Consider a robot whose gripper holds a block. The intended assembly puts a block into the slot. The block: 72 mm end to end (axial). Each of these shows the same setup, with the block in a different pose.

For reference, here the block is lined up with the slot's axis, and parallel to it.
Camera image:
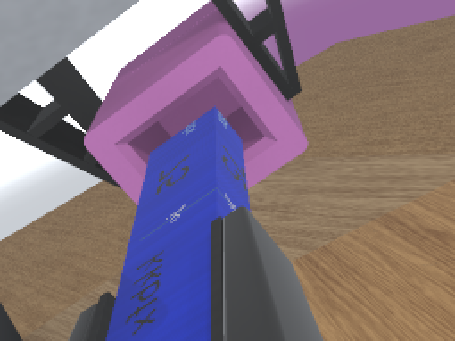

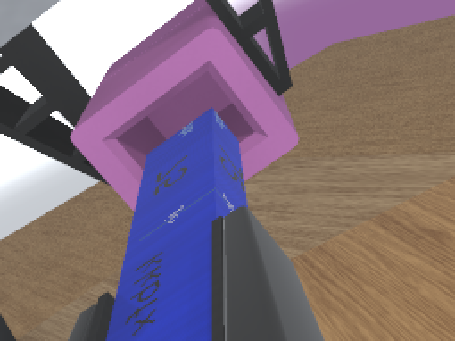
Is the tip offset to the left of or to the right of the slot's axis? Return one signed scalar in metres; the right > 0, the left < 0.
+0.0016
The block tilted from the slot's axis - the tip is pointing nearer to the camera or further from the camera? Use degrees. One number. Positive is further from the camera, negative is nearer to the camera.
+0.1
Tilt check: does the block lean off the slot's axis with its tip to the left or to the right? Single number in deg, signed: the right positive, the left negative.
-0.3
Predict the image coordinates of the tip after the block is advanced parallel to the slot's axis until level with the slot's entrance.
(192, 147)

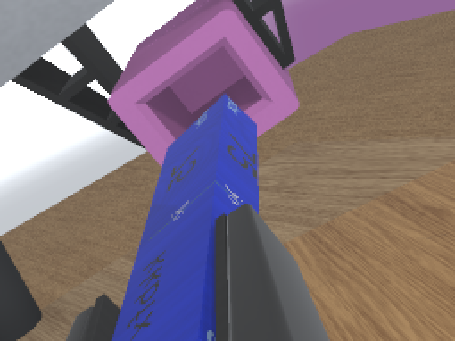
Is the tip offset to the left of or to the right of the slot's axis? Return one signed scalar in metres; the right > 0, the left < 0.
+0.0023
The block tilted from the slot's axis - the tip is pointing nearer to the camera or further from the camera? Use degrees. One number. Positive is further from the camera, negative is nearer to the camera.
-1.5
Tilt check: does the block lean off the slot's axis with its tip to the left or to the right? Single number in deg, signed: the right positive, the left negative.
+1.8
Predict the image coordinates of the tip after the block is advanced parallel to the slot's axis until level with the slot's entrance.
(213, 95)

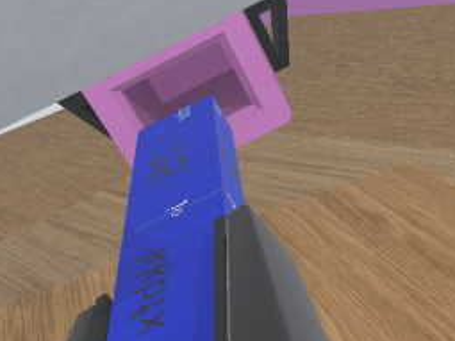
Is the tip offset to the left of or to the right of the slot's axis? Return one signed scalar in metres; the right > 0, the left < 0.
-0.0004
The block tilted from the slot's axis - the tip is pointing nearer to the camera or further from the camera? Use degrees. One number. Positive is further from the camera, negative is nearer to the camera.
+0.1
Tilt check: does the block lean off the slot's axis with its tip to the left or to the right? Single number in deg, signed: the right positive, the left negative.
-0.3
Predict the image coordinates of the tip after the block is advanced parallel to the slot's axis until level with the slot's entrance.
(185, 110)

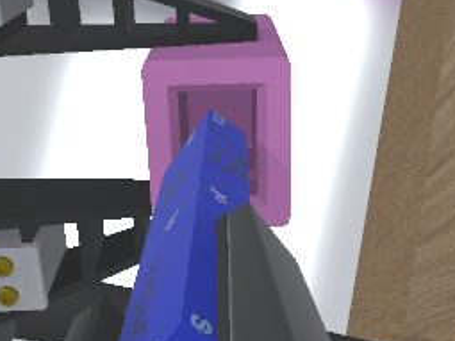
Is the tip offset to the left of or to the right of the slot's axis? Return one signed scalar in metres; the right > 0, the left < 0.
-0.0029
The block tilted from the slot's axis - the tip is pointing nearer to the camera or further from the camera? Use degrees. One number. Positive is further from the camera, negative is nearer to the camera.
+0.9
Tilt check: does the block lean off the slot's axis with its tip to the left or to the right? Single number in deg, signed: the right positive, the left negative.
+1.1
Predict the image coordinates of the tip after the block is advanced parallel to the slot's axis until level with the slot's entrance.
(204, 149)

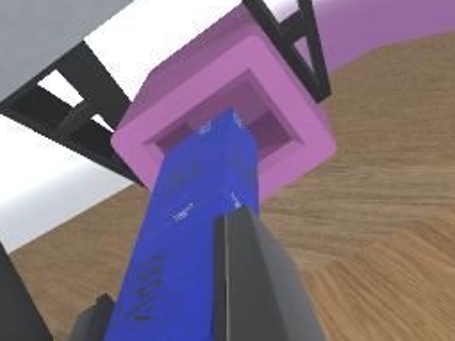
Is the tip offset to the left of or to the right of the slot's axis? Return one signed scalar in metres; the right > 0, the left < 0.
-0.0023
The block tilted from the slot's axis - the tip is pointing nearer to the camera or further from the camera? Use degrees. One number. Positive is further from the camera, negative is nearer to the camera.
+0.1
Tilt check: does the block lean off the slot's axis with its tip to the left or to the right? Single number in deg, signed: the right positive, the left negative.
-0.1
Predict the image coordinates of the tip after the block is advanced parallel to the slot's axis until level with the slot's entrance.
(211, 145)

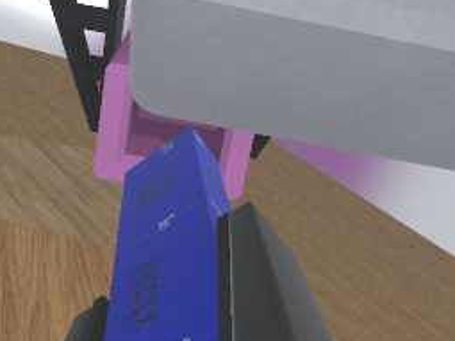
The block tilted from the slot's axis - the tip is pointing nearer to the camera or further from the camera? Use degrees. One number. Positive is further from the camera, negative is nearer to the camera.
+4.5
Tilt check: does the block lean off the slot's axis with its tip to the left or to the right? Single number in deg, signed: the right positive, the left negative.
-4.0
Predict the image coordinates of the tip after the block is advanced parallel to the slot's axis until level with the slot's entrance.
(177, 124)

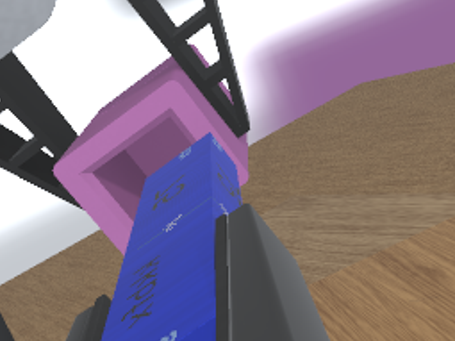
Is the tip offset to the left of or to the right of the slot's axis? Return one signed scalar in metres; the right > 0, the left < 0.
+0.0083
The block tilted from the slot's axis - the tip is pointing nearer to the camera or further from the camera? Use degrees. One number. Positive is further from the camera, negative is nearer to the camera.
+3.3
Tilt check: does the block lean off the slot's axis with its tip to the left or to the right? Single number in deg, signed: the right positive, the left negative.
-2.2
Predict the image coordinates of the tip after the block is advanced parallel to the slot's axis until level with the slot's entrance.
(196, 146)
